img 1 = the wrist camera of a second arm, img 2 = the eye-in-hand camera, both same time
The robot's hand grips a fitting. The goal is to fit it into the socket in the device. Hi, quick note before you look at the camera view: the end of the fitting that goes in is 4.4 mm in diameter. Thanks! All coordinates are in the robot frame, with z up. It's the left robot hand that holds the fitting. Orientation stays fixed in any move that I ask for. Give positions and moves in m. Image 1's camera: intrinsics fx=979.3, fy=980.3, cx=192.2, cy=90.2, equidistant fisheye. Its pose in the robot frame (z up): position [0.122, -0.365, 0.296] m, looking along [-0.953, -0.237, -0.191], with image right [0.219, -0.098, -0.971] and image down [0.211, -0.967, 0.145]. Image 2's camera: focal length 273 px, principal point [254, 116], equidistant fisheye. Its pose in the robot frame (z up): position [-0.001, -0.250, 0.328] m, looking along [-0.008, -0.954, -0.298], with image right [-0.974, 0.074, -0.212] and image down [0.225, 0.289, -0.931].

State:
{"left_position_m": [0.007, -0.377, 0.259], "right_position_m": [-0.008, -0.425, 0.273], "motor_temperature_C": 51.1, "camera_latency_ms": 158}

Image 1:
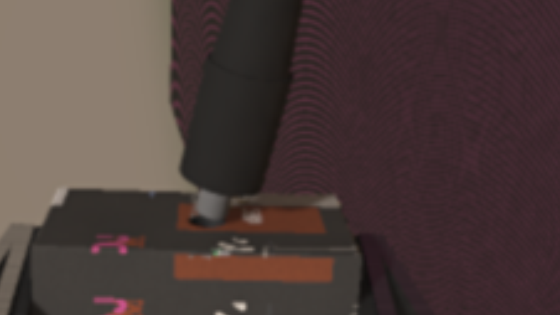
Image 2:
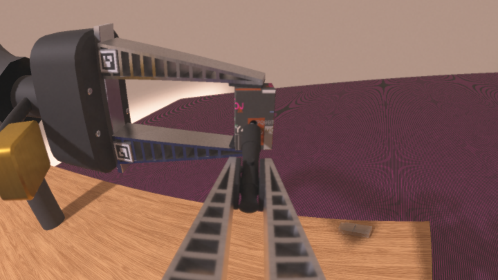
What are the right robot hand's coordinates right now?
[-0.008, -0.425, 0.273]
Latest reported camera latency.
158 ms
